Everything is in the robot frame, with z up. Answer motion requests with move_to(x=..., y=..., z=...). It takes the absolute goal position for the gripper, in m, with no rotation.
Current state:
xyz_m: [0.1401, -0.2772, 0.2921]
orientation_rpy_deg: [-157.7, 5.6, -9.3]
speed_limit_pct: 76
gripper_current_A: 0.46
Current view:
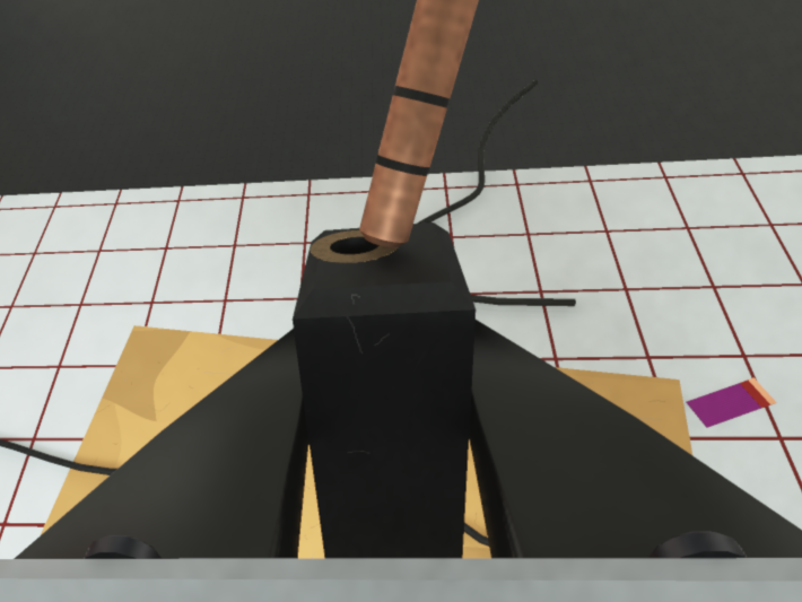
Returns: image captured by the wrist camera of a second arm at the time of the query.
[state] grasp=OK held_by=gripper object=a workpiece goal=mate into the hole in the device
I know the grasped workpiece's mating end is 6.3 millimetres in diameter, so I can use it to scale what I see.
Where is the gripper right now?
[0.1401, -0.2772, 0.2921]
